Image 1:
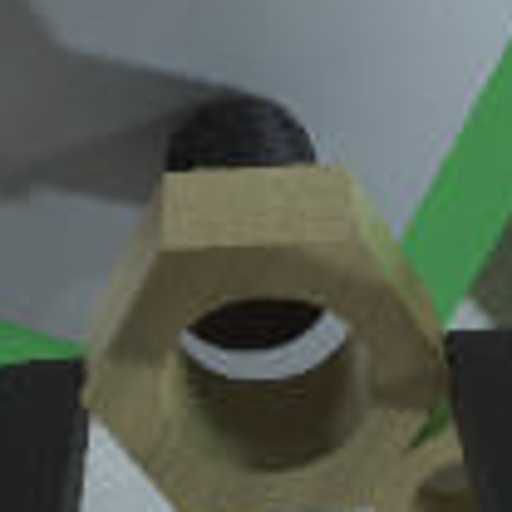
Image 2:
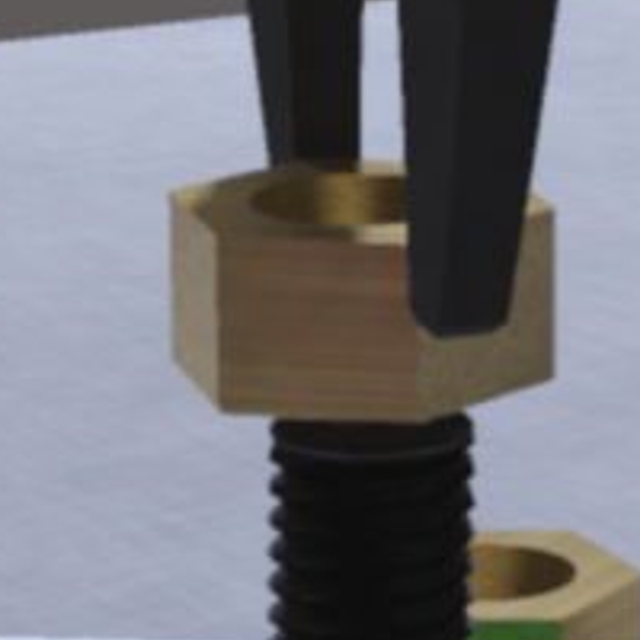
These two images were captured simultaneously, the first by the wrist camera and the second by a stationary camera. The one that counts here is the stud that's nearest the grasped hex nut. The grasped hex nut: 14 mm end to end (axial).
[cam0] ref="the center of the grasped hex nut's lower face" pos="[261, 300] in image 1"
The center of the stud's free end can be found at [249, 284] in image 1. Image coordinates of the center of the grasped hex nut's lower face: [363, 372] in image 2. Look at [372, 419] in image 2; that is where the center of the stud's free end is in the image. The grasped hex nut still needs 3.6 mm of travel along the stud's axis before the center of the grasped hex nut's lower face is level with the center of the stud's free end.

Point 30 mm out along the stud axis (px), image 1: [265, 501]
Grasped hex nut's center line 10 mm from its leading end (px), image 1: [266, 363]
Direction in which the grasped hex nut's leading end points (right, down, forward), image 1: [-0.05, -0.50, 0.87]
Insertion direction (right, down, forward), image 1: [-0.06, -0.51, 0.86]
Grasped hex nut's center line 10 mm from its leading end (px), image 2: [362, 245]
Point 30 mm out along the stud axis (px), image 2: [373, 34]
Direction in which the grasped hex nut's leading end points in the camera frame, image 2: [-0.03, 0.98, 0.21]
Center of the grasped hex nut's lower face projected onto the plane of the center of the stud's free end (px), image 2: [363, 417]
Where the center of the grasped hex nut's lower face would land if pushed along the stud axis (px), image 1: [259, 279]
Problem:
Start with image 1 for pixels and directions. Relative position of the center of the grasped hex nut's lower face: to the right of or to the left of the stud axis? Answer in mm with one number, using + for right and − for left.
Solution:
1.0
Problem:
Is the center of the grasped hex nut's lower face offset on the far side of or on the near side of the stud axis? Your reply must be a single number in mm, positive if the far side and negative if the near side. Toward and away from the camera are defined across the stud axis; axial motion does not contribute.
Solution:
-0.4
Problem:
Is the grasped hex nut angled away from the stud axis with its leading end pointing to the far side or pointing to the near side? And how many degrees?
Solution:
Far side, 1°
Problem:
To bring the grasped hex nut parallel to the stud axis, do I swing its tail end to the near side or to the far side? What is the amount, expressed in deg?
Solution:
Far side, 1°
